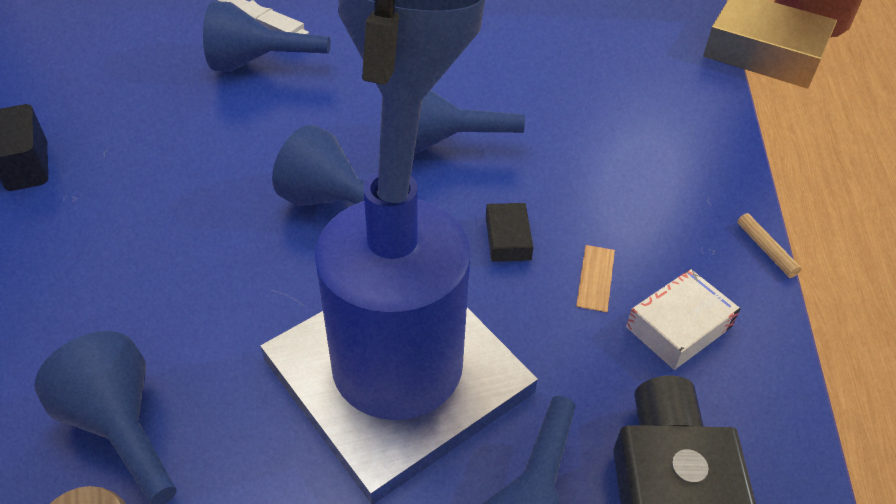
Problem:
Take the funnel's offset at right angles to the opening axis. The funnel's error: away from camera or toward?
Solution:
Toward the camera.
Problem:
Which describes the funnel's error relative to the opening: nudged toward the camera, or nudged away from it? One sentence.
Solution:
It's nudged toward the camera.
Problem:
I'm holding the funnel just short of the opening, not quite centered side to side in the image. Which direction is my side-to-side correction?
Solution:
Leftward.
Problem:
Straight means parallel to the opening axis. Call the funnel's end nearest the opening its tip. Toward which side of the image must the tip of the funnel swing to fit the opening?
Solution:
Right
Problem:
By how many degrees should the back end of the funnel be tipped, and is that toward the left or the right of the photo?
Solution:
7°, toward the left.
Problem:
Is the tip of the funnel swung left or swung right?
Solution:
It's swung left.
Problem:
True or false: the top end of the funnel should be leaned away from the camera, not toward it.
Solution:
False
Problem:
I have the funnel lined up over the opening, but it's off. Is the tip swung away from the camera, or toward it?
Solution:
Toward the camera.
